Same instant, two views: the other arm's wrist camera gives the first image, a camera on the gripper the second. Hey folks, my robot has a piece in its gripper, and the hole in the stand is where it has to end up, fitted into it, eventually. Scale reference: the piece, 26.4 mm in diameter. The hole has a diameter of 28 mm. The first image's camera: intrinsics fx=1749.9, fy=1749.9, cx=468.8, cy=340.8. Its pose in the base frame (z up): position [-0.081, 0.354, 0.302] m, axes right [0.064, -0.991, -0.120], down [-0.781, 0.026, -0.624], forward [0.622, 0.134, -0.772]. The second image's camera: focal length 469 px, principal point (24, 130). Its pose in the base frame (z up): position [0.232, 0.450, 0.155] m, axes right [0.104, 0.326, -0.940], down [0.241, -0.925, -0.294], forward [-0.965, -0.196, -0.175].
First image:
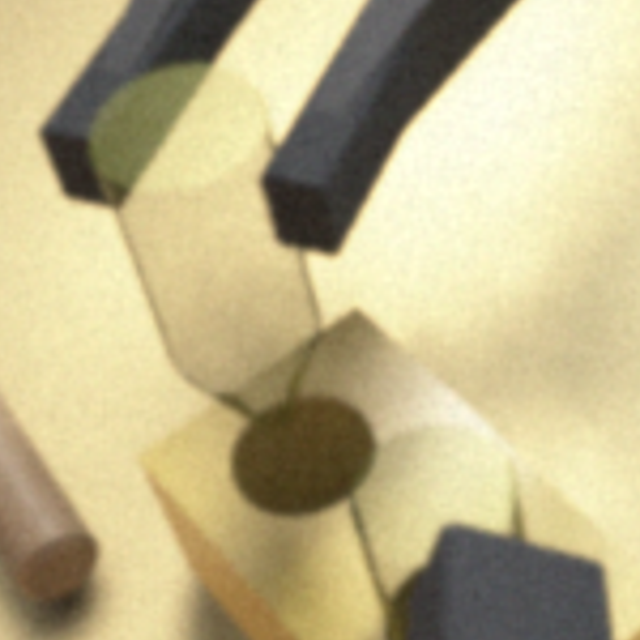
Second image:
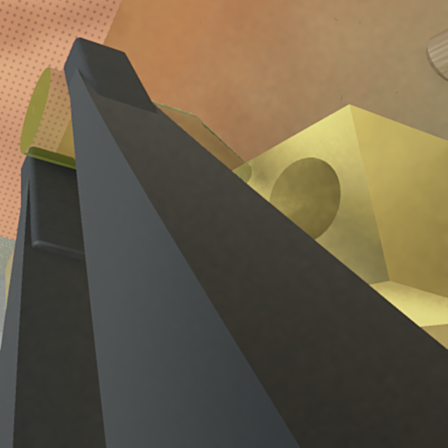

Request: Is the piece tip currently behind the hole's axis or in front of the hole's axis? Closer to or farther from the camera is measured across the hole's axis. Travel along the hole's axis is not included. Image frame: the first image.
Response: in front

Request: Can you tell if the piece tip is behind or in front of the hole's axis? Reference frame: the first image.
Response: in front

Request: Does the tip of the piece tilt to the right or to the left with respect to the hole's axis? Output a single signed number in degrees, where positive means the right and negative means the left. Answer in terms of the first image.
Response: -1
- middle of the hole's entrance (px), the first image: (302, 454)
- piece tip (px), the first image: (271, 415)
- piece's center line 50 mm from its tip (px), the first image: (209, 223)
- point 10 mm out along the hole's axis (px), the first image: (292, 422)
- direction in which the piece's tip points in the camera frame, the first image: [0.10, 0.63, 0.77]
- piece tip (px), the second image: (244, 174)
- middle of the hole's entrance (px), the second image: (301, 199)
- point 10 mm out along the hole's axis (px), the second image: (274, 191)
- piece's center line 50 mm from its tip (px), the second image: (100, 130)
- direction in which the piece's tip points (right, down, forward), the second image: [0.94, 0.28, 0.17]
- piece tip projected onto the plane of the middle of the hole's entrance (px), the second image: (293, 190)
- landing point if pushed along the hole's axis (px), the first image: (292, 475)

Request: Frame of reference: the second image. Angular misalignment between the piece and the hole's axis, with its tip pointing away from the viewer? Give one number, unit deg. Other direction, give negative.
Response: 0

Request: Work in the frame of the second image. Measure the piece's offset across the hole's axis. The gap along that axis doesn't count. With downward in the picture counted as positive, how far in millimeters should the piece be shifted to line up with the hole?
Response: +2.1 mm
